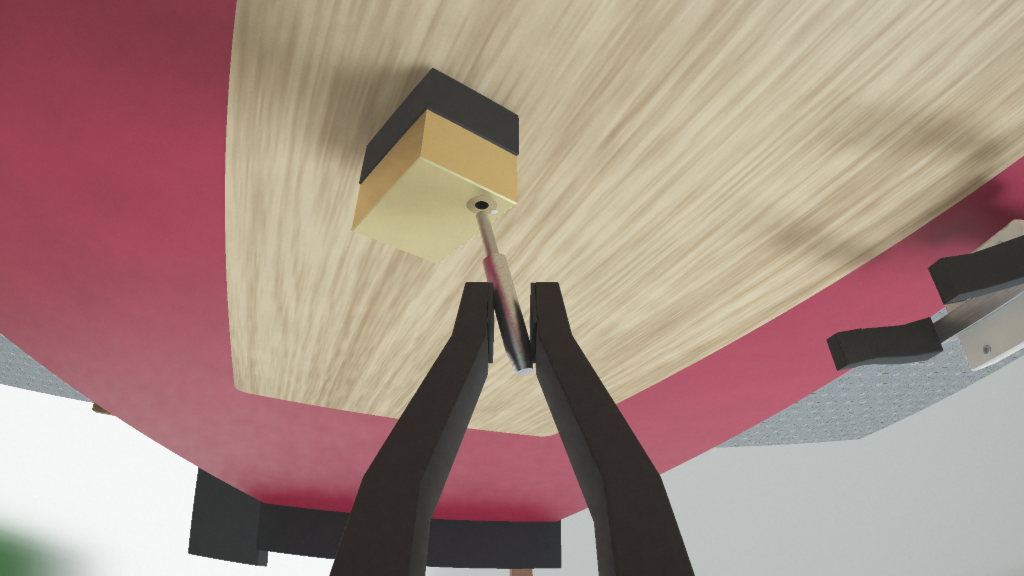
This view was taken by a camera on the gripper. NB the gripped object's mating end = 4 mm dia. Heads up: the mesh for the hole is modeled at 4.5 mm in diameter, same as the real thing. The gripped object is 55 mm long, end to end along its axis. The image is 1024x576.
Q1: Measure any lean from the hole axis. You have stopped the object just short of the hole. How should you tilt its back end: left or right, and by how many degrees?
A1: Left, 14°

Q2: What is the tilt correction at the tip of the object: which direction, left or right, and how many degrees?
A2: Right, 14°

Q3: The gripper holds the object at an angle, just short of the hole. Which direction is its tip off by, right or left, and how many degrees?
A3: Left, 14 degrees
